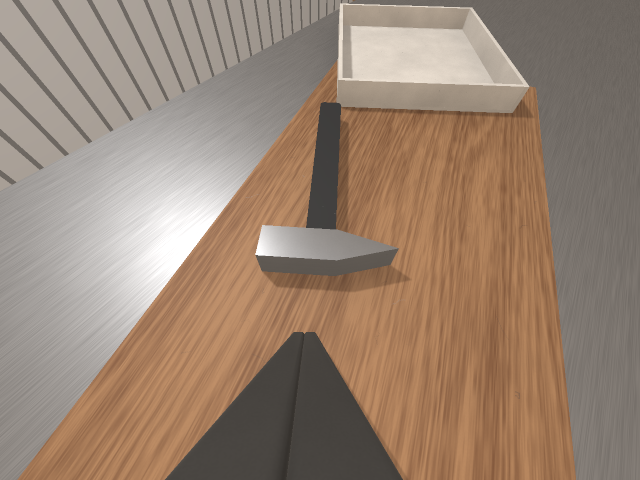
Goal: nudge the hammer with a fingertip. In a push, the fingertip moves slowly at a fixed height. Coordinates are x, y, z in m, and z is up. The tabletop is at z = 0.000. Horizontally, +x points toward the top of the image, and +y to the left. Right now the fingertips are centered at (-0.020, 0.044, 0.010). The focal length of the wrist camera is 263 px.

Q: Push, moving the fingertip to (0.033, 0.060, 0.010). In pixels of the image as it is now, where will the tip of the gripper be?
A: (282, 249)

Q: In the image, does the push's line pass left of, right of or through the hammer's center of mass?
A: Left of it

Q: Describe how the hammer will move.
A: It slides, and turns clockwise by about 20° (seen from above).
